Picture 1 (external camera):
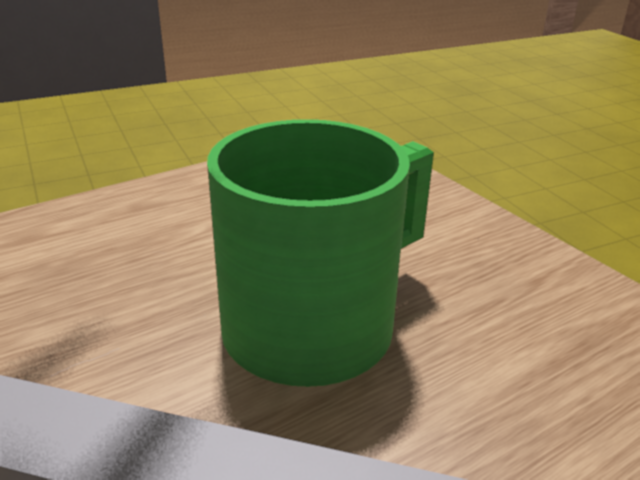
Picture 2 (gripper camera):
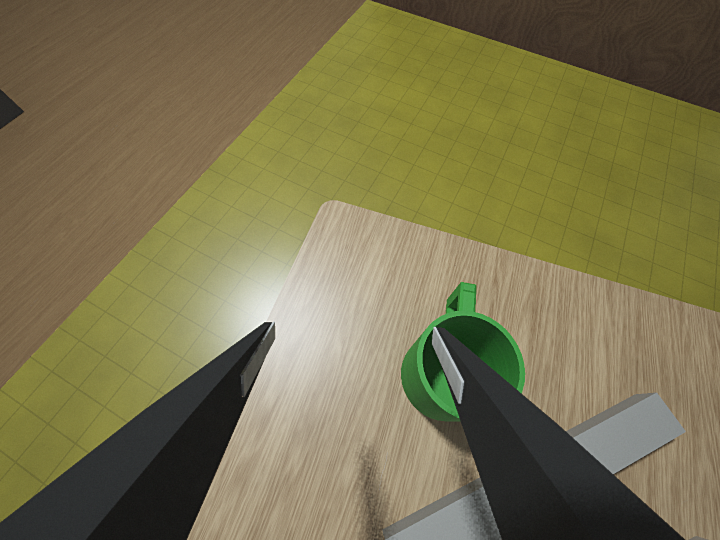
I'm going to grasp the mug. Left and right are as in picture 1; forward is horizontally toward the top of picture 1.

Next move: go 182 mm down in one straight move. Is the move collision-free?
No.
